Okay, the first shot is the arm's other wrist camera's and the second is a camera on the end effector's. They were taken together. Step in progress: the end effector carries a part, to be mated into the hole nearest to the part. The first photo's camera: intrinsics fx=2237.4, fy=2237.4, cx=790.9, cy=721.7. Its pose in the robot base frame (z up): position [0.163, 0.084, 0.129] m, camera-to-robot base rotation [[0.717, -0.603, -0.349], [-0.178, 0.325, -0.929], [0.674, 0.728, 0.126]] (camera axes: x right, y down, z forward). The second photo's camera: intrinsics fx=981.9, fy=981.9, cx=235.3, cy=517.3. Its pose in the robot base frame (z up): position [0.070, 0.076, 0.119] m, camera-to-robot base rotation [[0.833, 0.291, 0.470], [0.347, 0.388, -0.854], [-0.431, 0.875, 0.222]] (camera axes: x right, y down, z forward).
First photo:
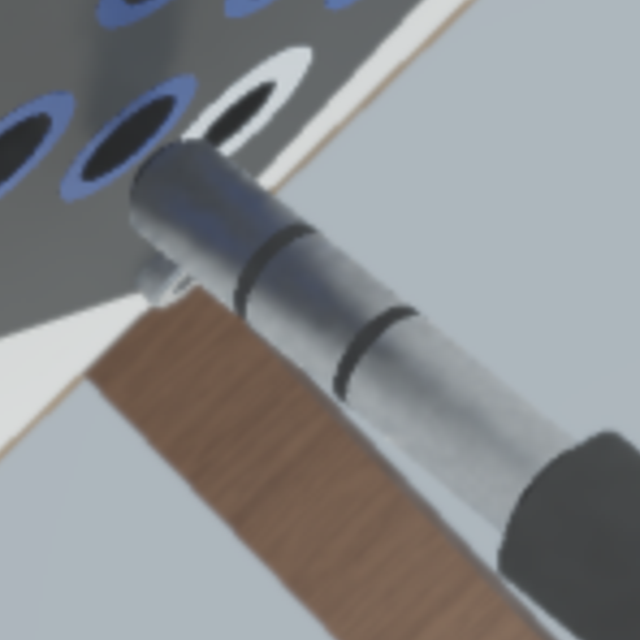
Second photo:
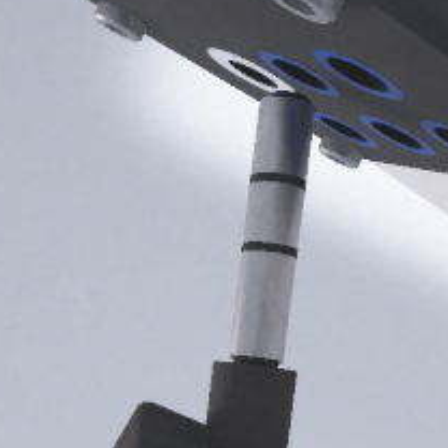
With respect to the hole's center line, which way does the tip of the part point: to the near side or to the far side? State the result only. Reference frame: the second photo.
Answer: Far side

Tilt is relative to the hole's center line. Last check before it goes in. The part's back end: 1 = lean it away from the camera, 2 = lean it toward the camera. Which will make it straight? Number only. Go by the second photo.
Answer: 1

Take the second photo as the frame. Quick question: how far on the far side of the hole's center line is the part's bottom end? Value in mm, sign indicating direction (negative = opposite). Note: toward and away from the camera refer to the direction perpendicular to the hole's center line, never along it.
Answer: -0.1

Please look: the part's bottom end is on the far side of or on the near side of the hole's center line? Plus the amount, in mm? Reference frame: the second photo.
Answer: 0.1 mm to the near side

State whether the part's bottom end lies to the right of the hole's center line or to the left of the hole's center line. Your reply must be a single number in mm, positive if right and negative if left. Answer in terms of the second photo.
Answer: -0.1
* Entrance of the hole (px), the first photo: (128, 137)
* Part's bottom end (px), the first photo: (161, 176)
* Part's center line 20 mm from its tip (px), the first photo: (423, 392)
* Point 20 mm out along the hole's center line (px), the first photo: (381, 408)
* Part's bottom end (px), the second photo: (288, 97)
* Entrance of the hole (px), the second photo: (300, 74)
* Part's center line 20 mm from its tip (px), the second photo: (266, 278)
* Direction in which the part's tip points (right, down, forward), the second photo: [0.12, -0.99, -0.10]
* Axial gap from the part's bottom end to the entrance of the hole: 2.7 mm
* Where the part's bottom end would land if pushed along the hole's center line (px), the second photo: (299, 73)
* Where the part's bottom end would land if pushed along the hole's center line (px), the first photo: (126, 139)

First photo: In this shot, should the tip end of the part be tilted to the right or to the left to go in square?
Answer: It should be tilted to the right.

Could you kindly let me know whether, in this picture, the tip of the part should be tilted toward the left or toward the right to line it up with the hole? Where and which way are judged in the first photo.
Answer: The tip should be tilted toward the right.
